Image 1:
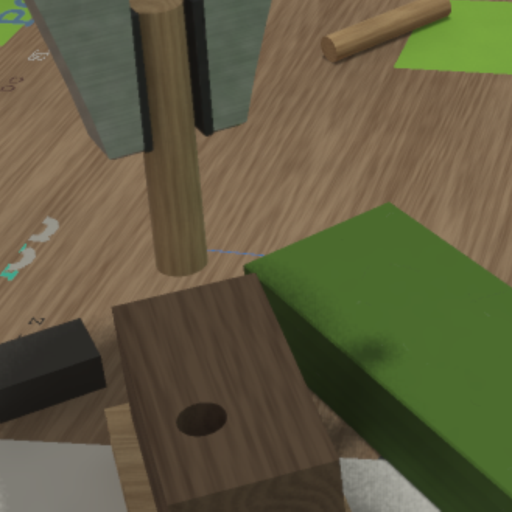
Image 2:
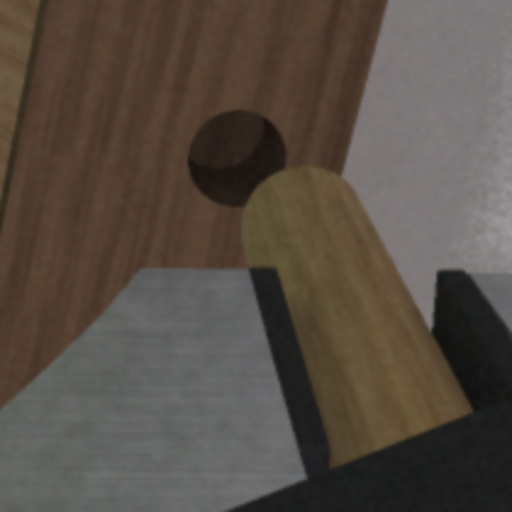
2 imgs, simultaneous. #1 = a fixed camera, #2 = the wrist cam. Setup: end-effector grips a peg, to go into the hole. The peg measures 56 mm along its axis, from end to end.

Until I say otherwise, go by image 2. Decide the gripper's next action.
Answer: Tilt the peg's rear end 3° right, pivoting on its tip. Shift the peg 0.0040 m down in the image. Then slide it straight in.
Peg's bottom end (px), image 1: (181, 262)
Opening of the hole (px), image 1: (201, 419)
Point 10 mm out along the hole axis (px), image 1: (195, 381)
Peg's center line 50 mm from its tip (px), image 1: (157, 31)
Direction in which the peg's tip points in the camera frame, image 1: [0.06, 0.91, 0.40]
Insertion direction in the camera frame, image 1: [0.09, 0.89, 0.44]
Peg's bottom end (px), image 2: (303, 226)
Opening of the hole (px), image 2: (237, 159)
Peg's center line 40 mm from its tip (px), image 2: (376, 418)
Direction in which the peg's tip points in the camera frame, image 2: [0.00, -0.32, 0.95]
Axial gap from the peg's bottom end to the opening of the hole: 0.0426 m
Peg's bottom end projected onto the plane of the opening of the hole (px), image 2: (241, 123)
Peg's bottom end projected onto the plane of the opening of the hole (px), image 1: (207, 430)
